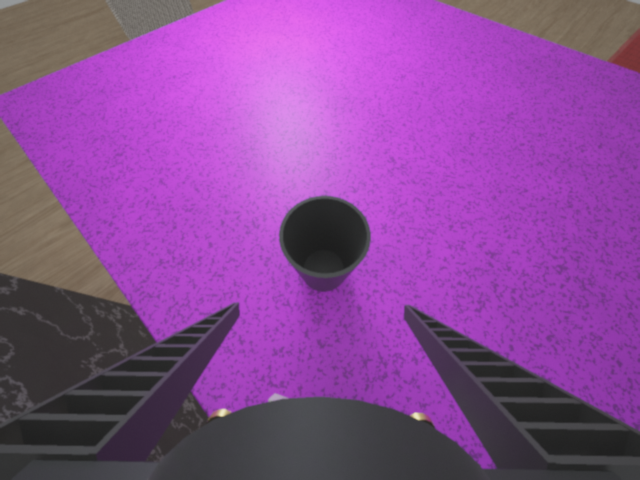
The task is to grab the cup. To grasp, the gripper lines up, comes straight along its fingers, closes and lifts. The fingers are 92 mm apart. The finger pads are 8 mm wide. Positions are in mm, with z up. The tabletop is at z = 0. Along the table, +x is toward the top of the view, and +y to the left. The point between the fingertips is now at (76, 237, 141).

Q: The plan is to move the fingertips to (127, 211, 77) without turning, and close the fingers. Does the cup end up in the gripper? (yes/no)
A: no

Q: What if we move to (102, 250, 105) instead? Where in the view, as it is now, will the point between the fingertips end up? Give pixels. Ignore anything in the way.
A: (303, 282)

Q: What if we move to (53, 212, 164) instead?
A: (378, 358)

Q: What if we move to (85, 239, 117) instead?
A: (317, 303)

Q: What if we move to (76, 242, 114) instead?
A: (313, 316)
